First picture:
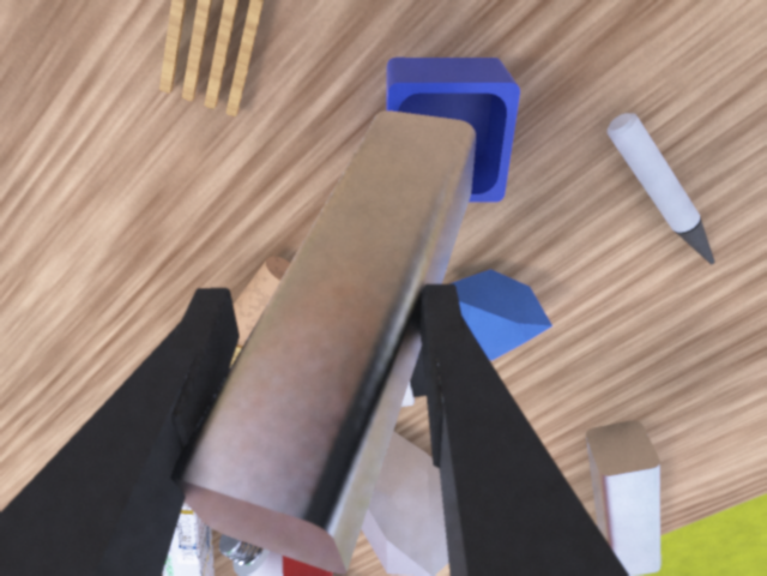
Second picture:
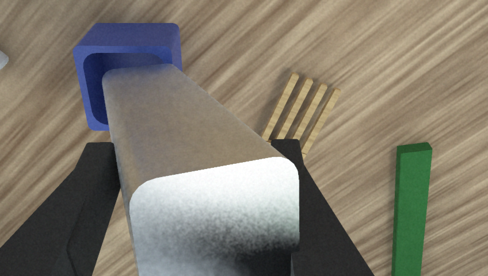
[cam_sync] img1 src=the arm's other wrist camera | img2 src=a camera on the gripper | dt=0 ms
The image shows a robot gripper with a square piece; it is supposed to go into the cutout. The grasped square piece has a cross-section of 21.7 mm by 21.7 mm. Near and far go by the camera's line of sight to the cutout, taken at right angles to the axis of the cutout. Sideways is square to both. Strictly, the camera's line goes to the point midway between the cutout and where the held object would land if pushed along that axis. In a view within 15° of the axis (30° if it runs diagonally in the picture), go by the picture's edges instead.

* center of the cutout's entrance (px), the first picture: (449, 146)
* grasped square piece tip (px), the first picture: (423, 160)
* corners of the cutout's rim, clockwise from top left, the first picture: (397, 93), (510, 93), (496, 194), (396, 194)
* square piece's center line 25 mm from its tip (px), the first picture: (388, 239)
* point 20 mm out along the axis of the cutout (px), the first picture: (460, 186)
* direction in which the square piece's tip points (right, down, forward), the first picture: [0.30, -0.73, 0.61]
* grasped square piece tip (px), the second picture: (145, 103)
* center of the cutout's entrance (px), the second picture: (127, 90)
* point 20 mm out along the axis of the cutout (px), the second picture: (112, 124)
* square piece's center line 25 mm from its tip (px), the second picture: (158, 128)
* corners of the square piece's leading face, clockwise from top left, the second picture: (99, 70), (178, 62), (185, 133), (111, 145)
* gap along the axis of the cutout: 7.9 mm
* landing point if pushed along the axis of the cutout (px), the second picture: (149, 91)
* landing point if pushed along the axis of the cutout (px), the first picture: (421, 145)

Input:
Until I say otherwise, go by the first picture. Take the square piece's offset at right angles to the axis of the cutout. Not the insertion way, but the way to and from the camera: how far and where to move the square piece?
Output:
1.9 mm farther from the camera

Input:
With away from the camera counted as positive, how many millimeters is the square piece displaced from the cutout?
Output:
-1.9 mm

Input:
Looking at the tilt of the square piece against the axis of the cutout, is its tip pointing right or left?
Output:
right

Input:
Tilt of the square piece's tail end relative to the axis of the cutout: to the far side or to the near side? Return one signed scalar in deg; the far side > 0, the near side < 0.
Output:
9

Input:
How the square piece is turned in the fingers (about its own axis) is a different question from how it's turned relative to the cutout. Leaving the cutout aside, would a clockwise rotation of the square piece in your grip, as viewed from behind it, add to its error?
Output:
No

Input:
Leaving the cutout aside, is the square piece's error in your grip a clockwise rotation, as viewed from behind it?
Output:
No
